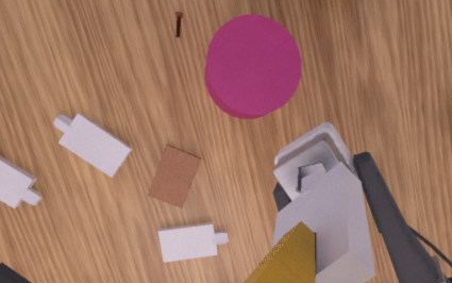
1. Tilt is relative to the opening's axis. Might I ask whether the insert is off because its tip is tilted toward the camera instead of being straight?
Yes

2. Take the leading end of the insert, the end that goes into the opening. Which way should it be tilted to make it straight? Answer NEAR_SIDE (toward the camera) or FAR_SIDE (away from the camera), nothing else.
FAR_SIDE

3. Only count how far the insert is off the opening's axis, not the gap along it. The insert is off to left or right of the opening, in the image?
Right

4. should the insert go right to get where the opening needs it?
no

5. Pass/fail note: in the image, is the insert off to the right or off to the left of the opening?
Off to the right

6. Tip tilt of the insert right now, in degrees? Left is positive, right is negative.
+6°

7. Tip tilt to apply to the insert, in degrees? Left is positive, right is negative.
-6°

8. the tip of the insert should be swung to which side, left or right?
right

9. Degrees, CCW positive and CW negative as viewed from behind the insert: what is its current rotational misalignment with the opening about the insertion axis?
10°

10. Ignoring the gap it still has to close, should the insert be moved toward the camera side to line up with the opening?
No

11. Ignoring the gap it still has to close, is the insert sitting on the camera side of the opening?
Yes
